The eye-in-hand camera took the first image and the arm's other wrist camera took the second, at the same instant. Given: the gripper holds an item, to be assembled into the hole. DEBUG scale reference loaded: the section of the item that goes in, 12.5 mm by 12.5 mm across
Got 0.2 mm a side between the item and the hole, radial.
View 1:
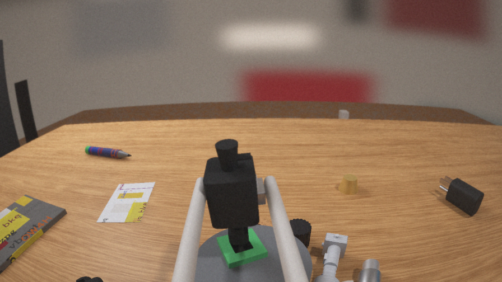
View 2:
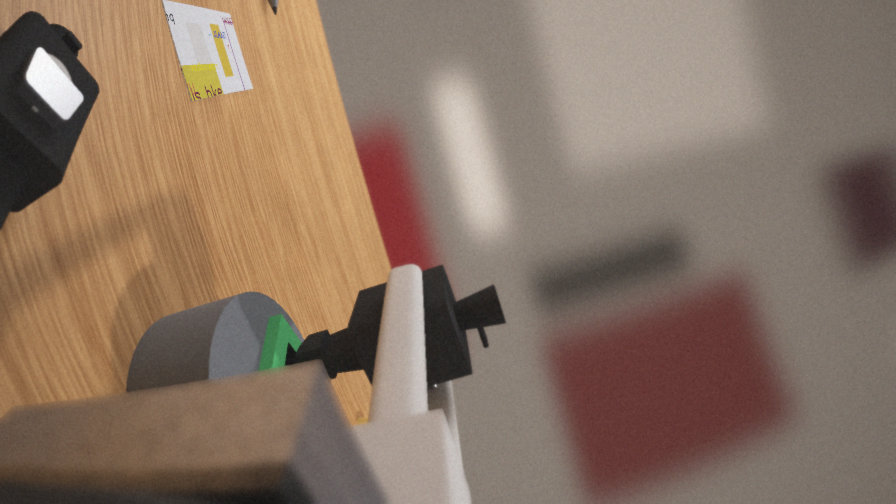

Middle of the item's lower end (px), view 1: (239, 240)
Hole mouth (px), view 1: (241, 244)
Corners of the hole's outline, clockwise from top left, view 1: (228, 241), (246, 236), (253, 248), (235, 253)
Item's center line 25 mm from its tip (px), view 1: (235, 211)
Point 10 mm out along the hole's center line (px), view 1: (240, 233)
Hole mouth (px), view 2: (294, 367)
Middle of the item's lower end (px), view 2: (301, 361)
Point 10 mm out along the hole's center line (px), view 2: (321, 361)
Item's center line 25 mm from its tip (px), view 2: (368, 343)
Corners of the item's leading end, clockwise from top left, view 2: (299, 345), (309, 364), (303, 377), (293, 358)
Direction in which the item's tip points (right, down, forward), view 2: [-0.95, 0.30, 0.07]
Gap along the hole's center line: 2.5 mm
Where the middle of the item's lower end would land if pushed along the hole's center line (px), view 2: (295, 363)
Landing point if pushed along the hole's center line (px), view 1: (239, 243)
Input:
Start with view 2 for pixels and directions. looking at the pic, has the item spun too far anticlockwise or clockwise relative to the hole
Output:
clockwise
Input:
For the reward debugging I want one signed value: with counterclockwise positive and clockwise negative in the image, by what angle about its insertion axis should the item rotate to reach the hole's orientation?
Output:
19°
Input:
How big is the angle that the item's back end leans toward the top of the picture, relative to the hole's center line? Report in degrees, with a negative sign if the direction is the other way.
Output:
2
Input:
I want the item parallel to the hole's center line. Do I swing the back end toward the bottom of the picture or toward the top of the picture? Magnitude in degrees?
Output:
2° down
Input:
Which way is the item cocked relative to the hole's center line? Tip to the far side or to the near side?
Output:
Far side
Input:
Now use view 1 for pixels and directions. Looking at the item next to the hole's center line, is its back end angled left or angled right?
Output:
Left
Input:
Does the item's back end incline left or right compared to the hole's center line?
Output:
Left
